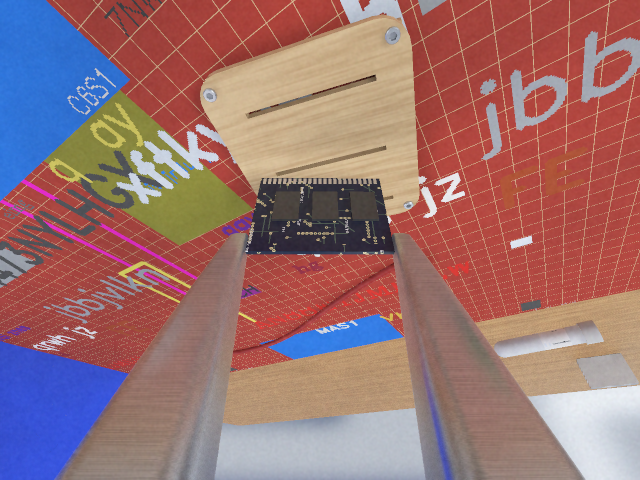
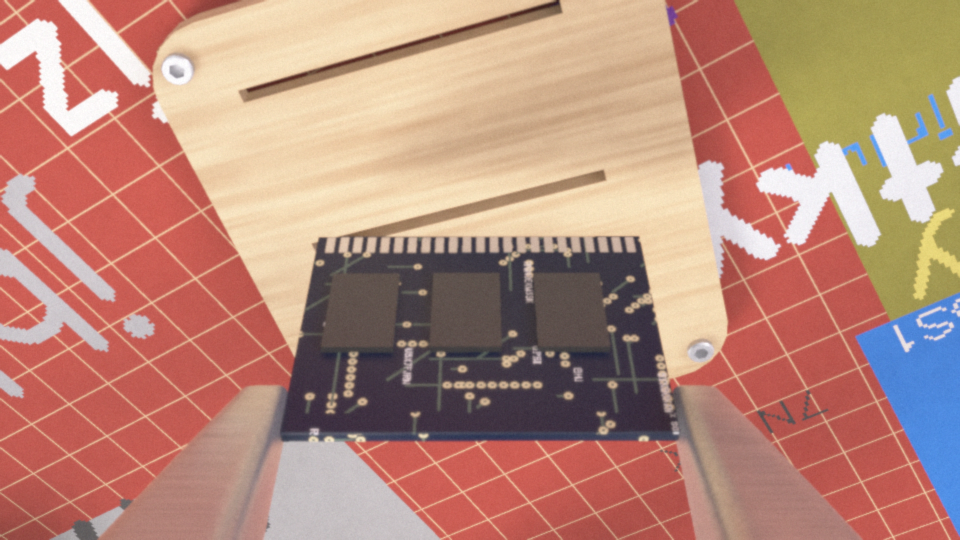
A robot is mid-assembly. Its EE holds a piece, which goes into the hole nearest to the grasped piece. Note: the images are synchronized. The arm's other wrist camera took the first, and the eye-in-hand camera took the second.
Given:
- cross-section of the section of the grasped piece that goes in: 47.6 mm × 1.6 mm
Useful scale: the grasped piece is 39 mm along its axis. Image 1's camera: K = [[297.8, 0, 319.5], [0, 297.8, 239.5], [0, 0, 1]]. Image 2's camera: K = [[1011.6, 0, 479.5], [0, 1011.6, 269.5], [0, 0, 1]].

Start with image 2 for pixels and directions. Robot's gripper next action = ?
Swing the piece's tail end 3 degrees towards the camera, pivoting on its leading end. Turn it 17 degrees counterclockwise, as seen from its tail end. Move the piece 3.6 mm left and 1.6 mm away from the camera. Then push it straight in.

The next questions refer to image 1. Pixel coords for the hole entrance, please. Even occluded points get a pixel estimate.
[328, 161]

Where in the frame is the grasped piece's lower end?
[320, 179]

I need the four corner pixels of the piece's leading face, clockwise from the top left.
[262, 177], [378, 178], [377, 181], [263, 181]

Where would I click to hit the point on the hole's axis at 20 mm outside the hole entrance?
[329, 193]

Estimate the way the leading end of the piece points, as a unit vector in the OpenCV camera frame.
[0.00, -0.74, 0.67]

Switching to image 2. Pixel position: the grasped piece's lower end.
[479, 239]

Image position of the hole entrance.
[455, 212]

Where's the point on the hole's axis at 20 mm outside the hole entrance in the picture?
[453, 289]

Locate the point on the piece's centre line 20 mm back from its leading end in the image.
[479, 330]

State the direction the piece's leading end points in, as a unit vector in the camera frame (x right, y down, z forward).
[0.00, -0.63, 0.78]

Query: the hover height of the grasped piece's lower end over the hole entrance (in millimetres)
9.8

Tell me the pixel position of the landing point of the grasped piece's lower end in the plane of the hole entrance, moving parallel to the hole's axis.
[479, 204]

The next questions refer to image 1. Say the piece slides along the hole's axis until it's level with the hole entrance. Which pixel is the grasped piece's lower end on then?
[320, 164]

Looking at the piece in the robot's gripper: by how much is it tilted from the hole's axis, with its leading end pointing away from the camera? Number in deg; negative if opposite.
3

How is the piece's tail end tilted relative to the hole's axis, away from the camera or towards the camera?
Towards
